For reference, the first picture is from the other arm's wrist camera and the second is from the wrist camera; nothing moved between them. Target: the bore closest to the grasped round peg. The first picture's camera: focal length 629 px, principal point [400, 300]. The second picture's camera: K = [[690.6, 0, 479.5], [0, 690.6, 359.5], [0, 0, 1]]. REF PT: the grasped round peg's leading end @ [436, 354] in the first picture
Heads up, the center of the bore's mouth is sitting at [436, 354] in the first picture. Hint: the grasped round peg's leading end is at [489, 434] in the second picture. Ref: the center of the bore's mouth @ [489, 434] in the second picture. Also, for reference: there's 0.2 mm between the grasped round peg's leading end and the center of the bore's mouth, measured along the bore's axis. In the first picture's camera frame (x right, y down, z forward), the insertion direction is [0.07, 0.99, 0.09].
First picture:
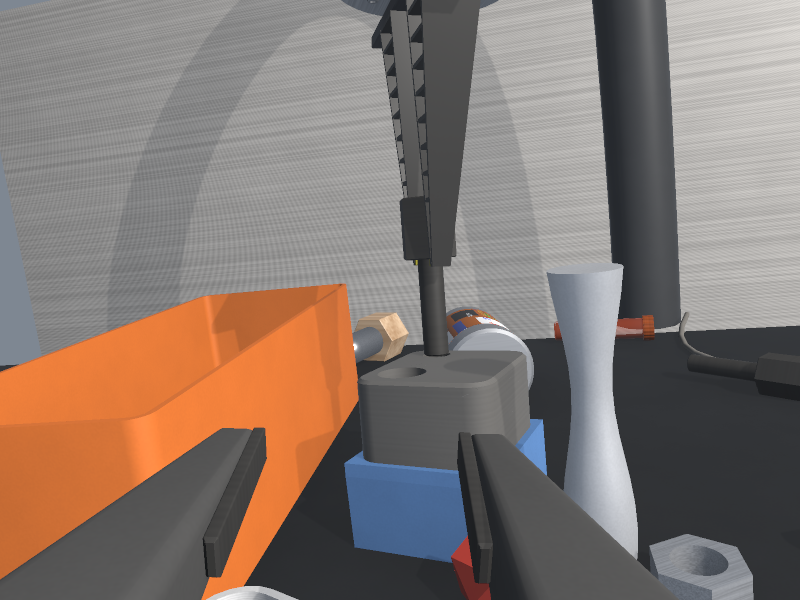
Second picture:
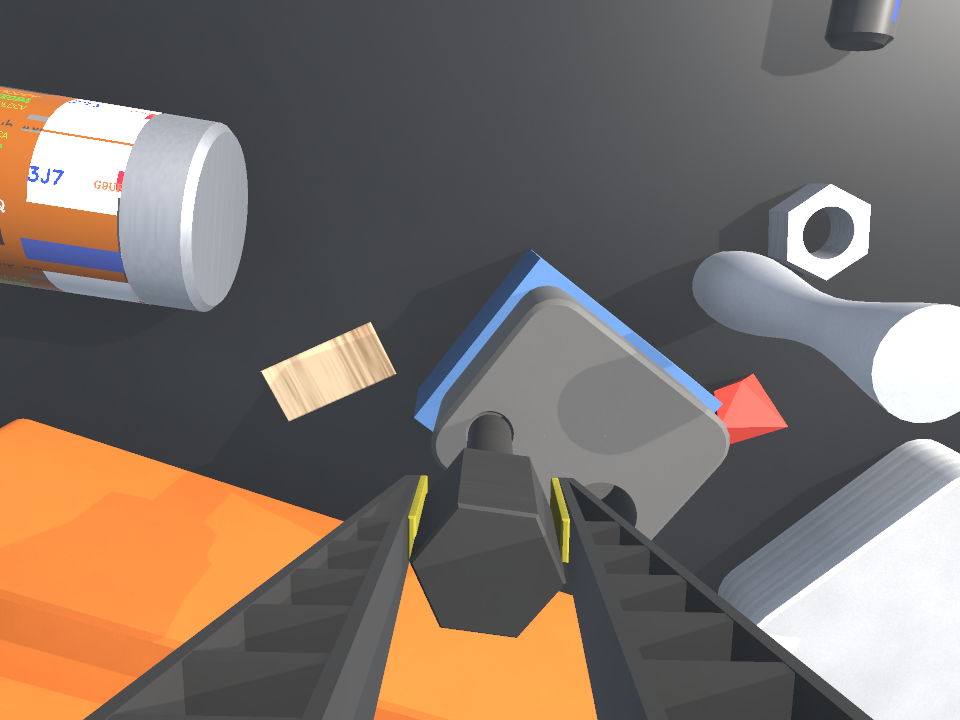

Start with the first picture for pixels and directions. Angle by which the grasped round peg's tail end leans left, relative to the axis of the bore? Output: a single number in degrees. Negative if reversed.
0
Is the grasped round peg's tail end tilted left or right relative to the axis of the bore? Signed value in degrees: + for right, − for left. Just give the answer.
0
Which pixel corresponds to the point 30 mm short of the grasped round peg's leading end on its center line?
[431, 286]
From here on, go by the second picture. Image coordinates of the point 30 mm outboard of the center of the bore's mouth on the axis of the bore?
[489, 479]
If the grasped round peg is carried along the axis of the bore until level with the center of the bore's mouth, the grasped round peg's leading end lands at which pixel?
[489, 434]
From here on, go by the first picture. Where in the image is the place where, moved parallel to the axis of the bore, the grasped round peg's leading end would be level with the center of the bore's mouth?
[436, 354]
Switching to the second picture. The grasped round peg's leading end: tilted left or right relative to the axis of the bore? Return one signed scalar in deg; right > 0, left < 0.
0
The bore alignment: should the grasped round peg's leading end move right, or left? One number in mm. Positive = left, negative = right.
0.0
